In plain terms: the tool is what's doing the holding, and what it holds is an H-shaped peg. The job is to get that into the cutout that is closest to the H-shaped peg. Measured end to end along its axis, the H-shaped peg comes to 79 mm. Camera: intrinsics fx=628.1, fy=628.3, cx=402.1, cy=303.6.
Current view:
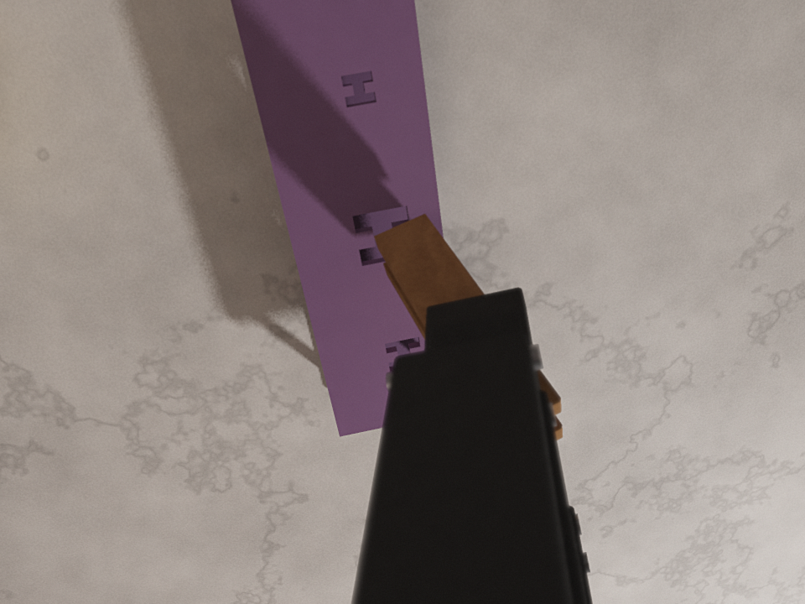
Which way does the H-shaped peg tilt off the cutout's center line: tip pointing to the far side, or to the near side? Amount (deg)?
near side, 18°
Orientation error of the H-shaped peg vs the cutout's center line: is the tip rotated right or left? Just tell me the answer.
left
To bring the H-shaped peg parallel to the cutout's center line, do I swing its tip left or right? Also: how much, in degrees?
right, 9°
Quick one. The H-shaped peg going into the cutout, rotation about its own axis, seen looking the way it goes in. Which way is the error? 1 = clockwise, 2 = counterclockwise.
2
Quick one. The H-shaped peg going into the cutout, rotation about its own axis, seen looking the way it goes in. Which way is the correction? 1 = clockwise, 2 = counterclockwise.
1
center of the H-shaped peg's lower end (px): (404, 244)
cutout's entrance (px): (384, 236)
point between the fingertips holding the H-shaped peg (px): (489, 353)
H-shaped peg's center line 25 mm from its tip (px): (436, 293)
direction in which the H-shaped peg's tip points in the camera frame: [-0.37, -0.64, 0.68]
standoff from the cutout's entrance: 7.7 mm
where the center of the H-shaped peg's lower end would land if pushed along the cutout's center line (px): (401, 235)
